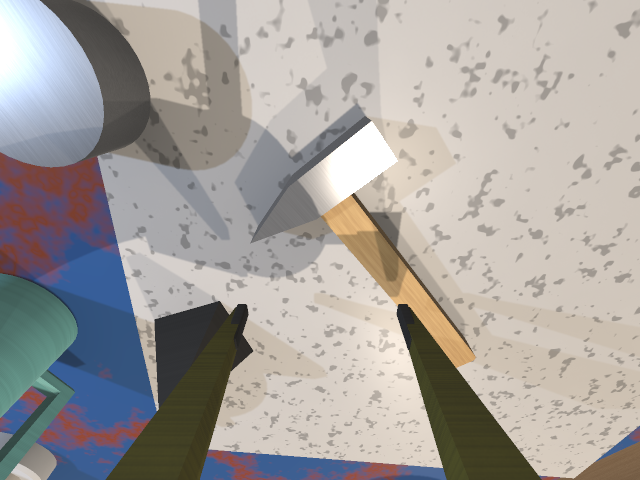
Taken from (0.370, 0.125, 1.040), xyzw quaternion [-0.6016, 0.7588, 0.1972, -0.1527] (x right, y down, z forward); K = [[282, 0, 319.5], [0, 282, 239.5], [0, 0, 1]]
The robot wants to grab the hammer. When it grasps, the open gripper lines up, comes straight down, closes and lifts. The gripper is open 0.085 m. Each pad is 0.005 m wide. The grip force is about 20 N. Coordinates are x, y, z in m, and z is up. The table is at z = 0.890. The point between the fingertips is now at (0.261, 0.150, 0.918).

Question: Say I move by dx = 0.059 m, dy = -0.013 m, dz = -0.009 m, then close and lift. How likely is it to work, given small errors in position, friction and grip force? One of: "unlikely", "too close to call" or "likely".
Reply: too close to call
